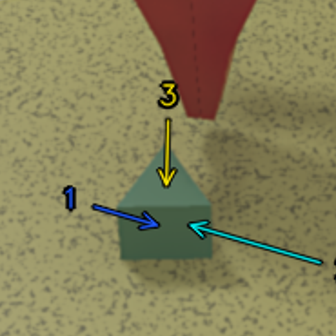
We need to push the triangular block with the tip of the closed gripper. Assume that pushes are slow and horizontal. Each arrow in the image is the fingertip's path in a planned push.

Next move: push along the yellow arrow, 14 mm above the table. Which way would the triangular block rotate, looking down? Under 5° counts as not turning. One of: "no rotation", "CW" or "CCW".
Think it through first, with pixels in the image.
The push goes from (168, 120) to (166, 184).
In the image, it goes mostly down.
The center of mass is at (165, 210).
The push's line passes through the center of mass.
Pushing down, through the center of mass, slides it with almost no turn.
Answer: no rotation
